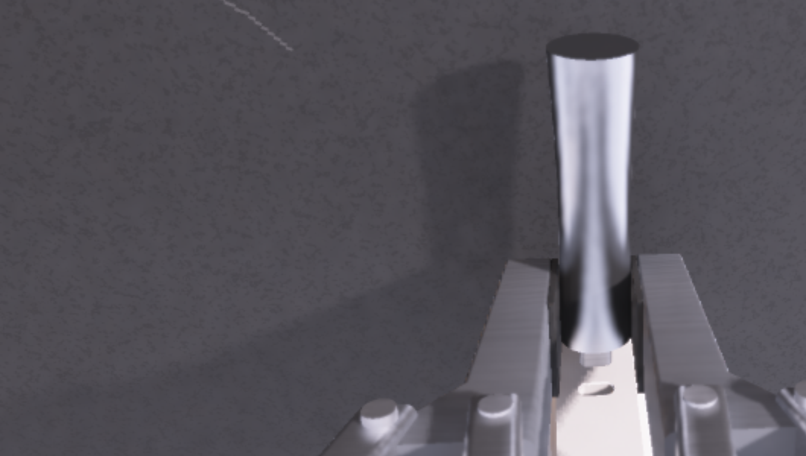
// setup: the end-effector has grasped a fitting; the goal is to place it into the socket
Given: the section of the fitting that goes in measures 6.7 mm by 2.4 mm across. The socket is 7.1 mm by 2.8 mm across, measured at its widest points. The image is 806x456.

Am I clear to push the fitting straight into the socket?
No. Swing the fitting's tail end 4.1° to the near side, pivoting on its leading end. Shift the fitting 3.5 mm to the near side. Then push it straight in.

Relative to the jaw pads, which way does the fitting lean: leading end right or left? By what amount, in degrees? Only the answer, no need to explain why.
Left, 0.8°
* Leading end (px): (596, 362)
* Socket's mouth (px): (596, 388)
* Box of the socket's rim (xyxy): [579, 382, 613, 394]
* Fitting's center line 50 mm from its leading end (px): (594, 158)
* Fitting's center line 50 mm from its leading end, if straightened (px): (590, 169)
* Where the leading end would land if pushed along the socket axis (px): (596, 375)
